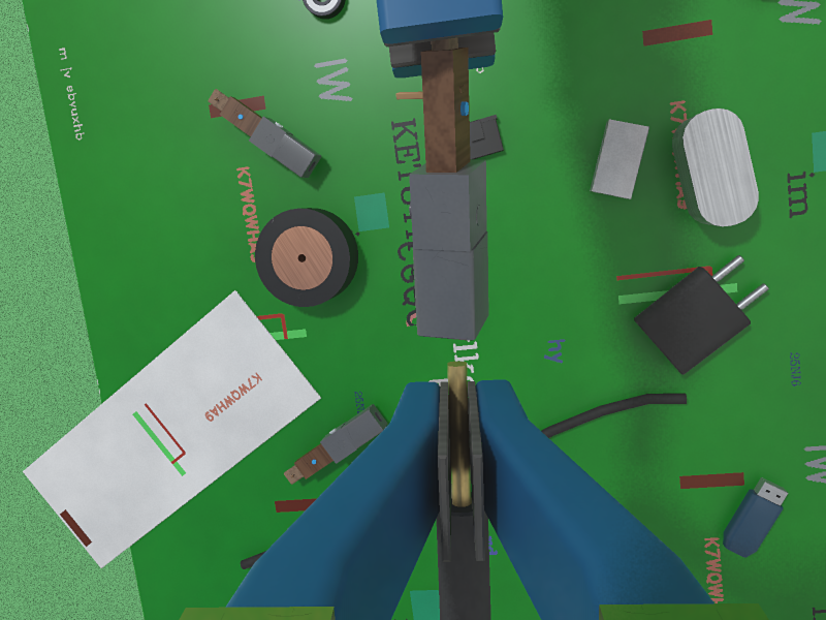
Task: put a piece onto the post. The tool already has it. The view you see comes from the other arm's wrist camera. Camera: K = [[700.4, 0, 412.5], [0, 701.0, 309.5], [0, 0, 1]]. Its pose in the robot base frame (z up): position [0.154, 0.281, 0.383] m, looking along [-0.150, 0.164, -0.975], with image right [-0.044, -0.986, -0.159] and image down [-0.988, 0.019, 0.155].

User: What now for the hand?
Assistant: Swing the piece's tail end 15 deg farther from the camera, pivoting on its leading end. Twist it 15 deg counterclockwise, as seen from its tail end. Shift the piece 3.3 mm farther from the camera. Then push it straight on.
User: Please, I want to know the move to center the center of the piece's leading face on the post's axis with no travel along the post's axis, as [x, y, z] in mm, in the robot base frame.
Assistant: [-0.1, -0.1, -3.3]
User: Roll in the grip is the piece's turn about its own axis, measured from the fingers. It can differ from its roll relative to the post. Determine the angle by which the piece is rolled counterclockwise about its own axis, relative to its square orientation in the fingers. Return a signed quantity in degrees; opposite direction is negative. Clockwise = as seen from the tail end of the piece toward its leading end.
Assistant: -15
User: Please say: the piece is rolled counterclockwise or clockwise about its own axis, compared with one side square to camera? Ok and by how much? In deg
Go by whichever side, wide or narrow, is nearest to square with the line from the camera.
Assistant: 16 deg clockwise
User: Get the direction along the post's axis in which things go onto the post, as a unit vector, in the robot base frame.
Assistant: [-1.00, 0.00, 0.03]
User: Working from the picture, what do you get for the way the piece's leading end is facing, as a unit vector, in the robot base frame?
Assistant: [-0.97, 0.03, -0.23]
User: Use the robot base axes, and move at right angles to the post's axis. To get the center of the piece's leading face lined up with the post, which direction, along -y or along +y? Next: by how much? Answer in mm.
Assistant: 0.1 mm -y
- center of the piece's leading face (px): x=453, y=325
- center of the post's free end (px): x=457, y=363
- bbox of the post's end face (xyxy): [447, 361, 466, 366]
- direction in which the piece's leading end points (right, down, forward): [0.05, 0.92, 0.38]
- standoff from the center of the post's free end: 9.3 mm
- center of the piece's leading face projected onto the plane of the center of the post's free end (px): x=455, y=366
